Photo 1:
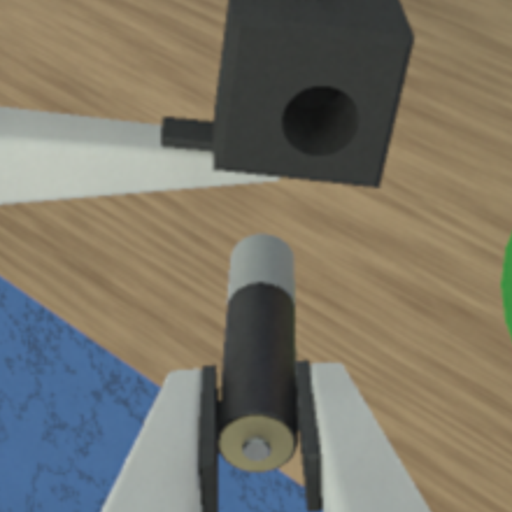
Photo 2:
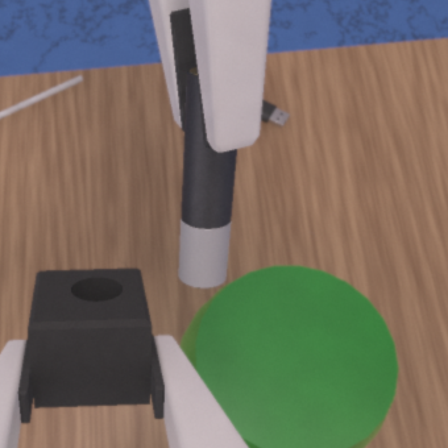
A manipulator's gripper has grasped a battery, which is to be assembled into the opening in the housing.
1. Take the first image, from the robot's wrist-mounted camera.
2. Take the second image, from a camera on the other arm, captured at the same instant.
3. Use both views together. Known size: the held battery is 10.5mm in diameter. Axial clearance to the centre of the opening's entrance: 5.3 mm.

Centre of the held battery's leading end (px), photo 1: [262, 260]
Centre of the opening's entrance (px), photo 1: [320, 121]
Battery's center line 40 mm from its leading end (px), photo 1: [257, 423]
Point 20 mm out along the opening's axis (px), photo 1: [331, 185]
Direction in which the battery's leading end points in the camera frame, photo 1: [0.00, -0.53, 0.85]
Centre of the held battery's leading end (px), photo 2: [202, 277]
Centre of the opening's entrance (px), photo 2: [96, 288]
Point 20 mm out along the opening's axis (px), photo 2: [95, 208]
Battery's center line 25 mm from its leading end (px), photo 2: [209, 169]
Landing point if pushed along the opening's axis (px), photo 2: [200, 298]
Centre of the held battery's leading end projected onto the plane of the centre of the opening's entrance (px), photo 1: [261, 242]
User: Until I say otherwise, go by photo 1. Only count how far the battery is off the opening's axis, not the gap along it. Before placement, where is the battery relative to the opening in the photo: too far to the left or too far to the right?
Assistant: It's too far to the left.
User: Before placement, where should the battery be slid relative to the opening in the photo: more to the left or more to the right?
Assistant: It should be slid more to the right.
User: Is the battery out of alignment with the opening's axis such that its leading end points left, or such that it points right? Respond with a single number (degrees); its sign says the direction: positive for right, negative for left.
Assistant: 3
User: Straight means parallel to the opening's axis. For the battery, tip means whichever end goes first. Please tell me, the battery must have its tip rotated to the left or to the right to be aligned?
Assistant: To the left.
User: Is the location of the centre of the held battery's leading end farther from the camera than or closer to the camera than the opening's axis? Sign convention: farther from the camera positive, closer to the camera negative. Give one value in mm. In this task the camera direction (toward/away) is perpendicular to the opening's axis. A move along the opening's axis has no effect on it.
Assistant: 21.3
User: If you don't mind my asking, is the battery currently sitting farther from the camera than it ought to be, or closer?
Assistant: farther
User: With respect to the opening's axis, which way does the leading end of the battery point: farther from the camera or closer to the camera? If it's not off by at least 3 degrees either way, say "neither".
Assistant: neither
